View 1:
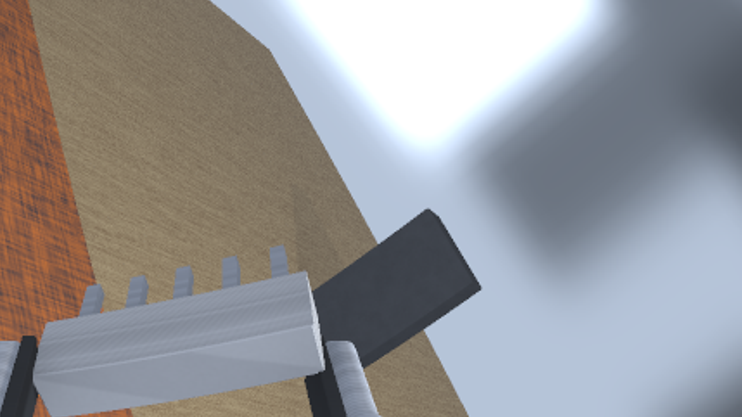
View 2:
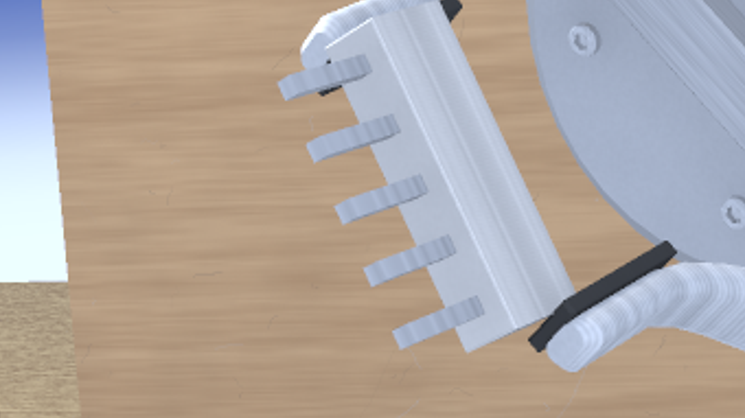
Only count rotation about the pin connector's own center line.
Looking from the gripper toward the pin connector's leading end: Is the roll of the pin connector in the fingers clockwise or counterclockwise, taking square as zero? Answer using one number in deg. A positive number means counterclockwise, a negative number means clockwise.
16

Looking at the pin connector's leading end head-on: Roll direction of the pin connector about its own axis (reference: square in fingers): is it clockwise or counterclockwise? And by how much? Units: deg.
16 degrees clockwise

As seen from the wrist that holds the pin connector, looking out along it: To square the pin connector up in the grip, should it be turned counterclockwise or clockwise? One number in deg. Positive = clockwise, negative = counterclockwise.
16
